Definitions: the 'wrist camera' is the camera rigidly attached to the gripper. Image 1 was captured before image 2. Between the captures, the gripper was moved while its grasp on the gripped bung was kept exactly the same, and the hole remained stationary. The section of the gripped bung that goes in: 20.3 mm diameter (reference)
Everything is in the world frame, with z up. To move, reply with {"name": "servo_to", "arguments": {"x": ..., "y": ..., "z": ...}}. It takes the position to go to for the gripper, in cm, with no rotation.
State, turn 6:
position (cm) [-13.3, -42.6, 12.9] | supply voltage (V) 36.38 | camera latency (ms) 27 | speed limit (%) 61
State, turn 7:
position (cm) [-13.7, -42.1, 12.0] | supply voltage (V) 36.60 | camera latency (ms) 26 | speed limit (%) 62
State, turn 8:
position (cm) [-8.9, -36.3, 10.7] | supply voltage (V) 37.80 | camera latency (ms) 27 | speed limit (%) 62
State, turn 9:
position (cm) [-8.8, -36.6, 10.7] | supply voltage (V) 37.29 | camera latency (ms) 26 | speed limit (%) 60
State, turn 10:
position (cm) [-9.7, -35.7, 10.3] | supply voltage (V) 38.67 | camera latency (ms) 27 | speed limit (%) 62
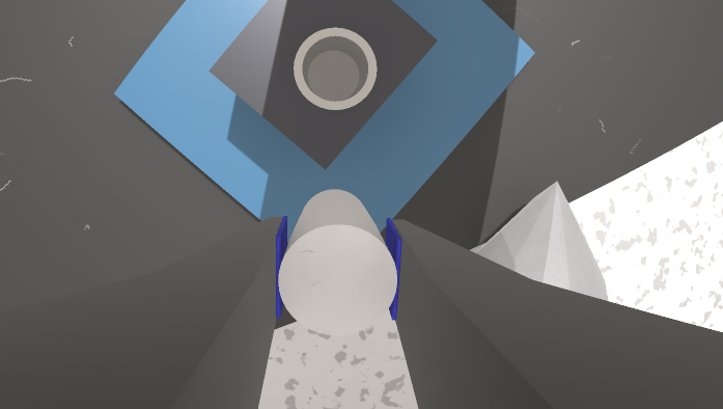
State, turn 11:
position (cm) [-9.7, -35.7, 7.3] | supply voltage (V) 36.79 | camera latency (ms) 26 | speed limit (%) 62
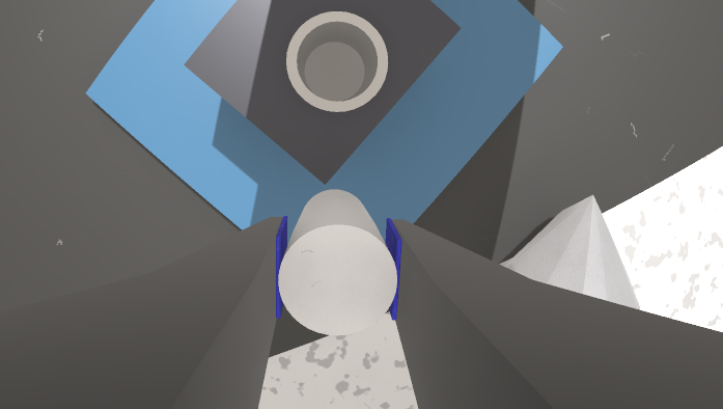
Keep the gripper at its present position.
{"name": "servo_to", "arguments": {"x": -9.7, "y": -35.7, "z": 7.3}}
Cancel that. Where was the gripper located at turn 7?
[-13.7, -42.1, 12.0]
